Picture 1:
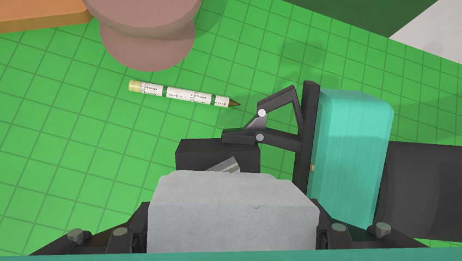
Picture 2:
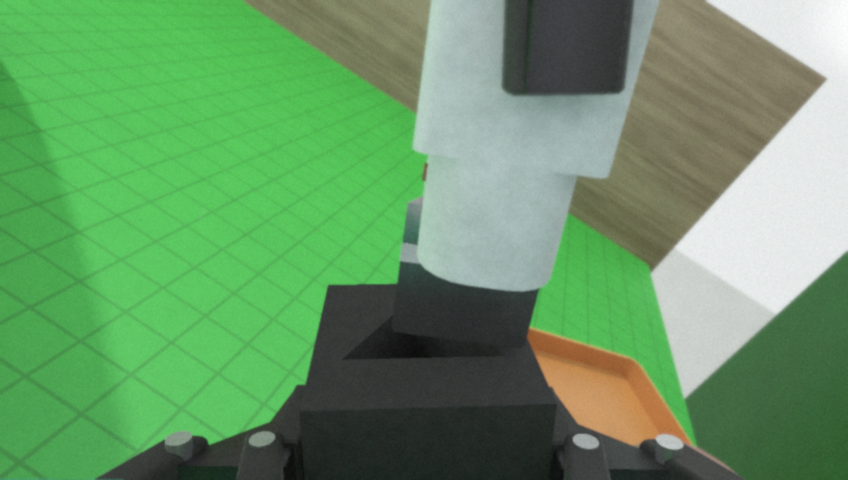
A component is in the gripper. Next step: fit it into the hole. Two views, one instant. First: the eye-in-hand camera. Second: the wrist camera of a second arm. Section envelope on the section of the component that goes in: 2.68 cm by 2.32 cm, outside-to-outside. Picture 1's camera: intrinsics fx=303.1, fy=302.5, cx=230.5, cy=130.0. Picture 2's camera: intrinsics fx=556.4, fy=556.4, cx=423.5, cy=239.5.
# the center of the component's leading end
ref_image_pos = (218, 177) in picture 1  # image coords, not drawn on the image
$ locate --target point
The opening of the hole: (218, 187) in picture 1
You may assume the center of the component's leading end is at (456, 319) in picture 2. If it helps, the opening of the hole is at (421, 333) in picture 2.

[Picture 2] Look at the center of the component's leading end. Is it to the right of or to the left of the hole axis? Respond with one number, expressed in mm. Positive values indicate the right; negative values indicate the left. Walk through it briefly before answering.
Leading end at (456, 319), hole at (421, 333)
Gap along the axis ≈ 3.0 mm
Pushed straight in, it lands at (456, 332)
Its miss has a component of 34.6 px to the right
Scale that way ≈ 4.68 px/mm
Offset = 34.6 / 4.68 = 7.4 mm
So: 7.4
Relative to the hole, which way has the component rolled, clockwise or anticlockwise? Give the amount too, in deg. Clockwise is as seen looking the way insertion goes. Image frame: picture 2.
clockwise, 5°
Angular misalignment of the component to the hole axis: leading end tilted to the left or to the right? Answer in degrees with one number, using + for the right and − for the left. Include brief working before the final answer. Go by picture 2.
Leading end at (456, 319)
30 mm back along its center line: (481, 187)
If it were straight, that would be at (462, 182)
The difference has a component of 19.2 px to the right
At about 5.25 px/mm, that's 19.2 / 5.25 = 3.7 mm
Its rear end leans asin(3.7 / 30) = 7° that way, so its leading end points to the left
So: -7
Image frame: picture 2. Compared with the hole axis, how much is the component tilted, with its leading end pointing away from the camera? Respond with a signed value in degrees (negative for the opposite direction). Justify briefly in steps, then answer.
Leading end at (456, 319)
30 mm back along its center line: (481, 187)
If it were straight, that would be at (462, 182)
The difference has a component of 3.2 px nearer to the camera
At about 1.41 px/mm, that's 3.2 / 1.41 = 2.3 mm
Its rear end leans asin(2.3 / 30) = 4° that way, so its leading end points further from the camera
So: 4
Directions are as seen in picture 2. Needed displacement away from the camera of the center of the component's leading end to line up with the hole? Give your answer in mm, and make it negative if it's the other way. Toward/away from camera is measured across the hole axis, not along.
-0.9
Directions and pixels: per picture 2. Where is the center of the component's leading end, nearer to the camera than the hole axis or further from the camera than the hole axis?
further
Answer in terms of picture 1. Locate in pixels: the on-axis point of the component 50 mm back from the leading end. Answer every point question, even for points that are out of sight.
(227, 212)
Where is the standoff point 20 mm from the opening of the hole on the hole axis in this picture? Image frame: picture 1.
(218, 203)
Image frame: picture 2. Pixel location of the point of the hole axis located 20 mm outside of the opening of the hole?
(422, 246)
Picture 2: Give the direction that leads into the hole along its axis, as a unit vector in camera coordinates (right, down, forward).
[-0.01, 0.93, 0.36]
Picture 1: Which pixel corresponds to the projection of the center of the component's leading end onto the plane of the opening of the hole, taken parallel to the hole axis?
(218, 175)
